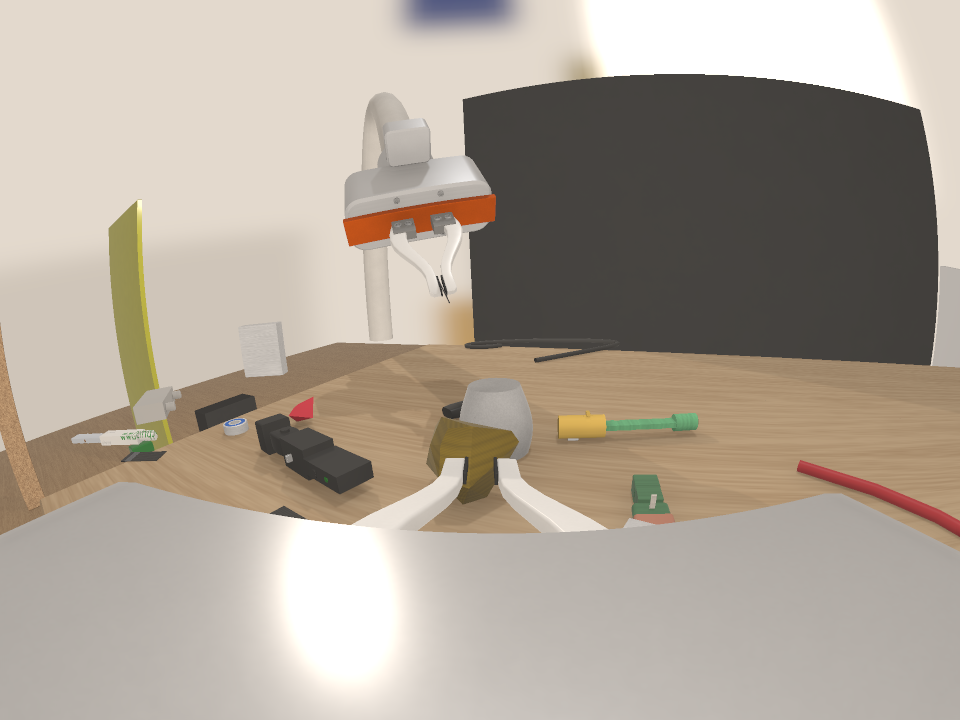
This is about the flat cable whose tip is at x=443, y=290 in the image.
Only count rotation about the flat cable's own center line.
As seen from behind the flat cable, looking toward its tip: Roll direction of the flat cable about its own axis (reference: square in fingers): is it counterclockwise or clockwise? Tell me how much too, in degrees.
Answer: 15 degrees clockwise
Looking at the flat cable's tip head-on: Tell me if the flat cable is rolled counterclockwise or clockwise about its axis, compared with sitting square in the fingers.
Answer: counterclockwise
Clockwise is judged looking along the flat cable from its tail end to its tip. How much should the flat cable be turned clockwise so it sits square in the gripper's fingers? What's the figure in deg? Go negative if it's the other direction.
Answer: -15
